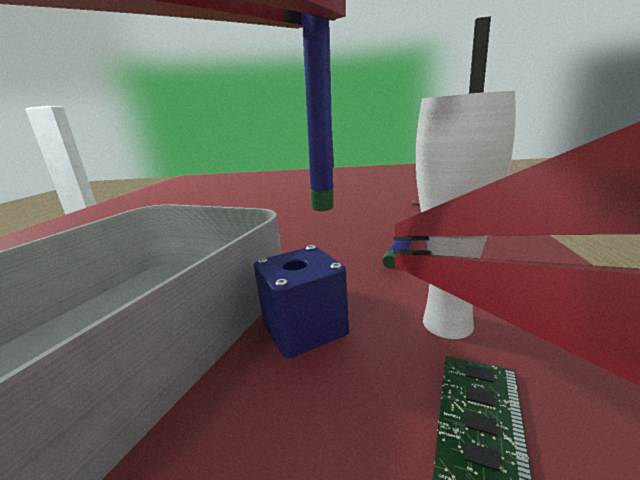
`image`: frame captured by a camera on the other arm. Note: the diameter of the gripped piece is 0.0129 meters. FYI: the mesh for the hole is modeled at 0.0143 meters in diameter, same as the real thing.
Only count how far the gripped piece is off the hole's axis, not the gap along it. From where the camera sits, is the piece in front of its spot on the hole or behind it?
behind
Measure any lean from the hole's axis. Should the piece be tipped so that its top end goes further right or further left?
left
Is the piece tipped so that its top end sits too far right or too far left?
right
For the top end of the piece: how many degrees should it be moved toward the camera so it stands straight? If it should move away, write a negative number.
-2°
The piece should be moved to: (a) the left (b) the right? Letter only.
a
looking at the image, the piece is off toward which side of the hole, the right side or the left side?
the right side
